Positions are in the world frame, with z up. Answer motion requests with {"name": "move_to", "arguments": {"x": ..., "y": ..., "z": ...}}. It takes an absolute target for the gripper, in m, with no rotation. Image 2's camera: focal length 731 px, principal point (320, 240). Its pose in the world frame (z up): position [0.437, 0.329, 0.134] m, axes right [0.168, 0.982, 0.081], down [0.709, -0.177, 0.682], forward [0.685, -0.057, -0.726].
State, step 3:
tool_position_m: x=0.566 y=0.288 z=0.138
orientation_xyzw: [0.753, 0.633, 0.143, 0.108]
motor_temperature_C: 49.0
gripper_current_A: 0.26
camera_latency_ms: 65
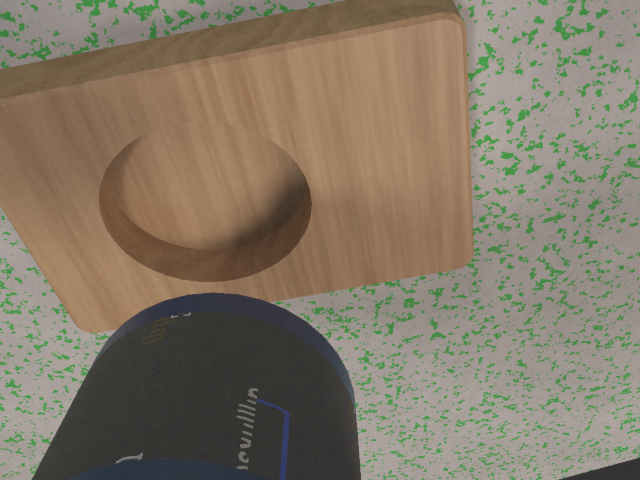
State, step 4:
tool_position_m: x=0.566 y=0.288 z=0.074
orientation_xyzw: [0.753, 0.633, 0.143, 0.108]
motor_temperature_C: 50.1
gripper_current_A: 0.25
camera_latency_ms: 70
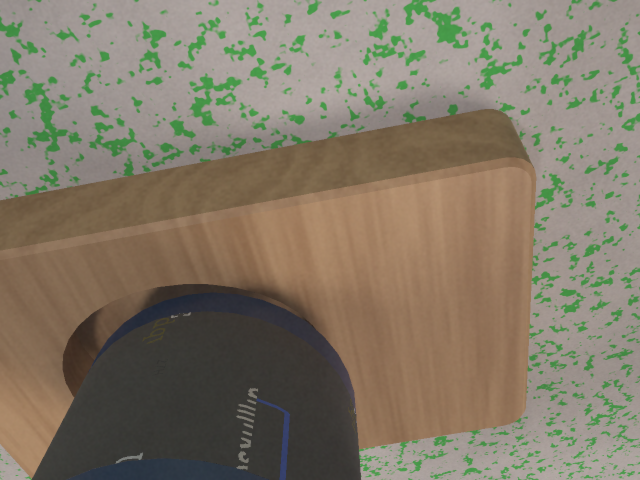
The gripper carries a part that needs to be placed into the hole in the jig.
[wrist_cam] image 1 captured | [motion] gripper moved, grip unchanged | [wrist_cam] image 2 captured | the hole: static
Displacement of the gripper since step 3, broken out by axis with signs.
x=0.000 y=0.000 z=-0.064
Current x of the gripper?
0.566 m
